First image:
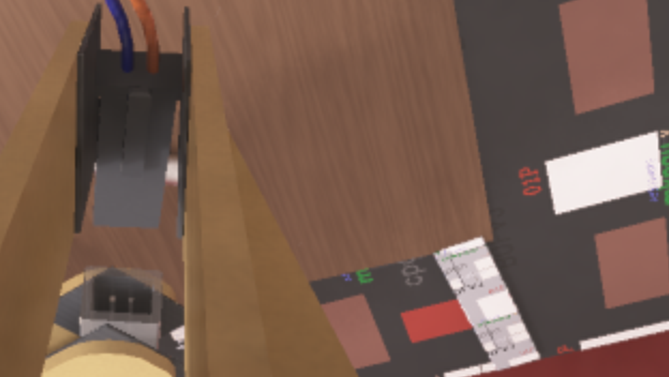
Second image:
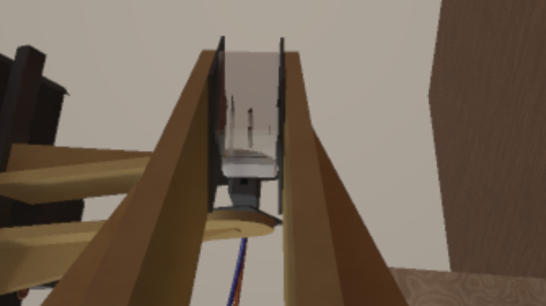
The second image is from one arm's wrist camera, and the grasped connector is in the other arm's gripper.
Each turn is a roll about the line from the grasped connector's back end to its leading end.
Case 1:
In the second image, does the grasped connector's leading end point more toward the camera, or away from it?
Toward

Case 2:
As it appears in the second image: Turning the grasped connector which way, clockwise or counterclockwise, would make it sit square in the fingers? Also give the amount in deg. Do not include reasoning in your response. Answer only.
3.3° counterclockwise

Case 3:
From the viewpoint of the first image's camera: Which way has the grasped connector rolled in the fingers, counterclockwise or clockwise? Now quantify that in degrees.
3.3° counterclockwise
